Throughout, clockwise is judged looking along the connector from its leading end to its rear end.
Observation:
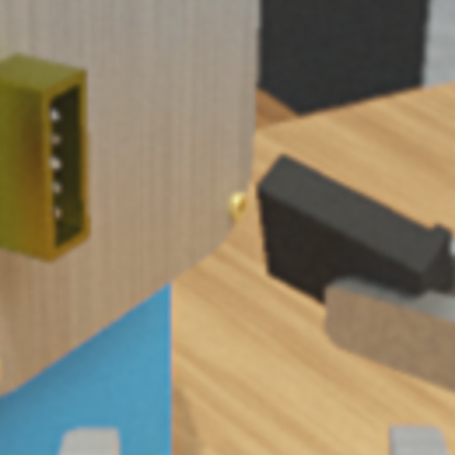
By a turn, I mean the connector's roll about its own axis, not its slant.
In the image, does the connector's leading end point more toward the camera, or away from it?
away

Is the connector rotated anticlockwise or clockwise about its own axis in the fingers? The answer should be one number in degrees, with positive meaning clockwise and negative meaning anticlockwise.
31

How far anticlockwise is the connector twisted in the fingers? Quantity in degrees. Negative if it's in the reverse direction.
-31
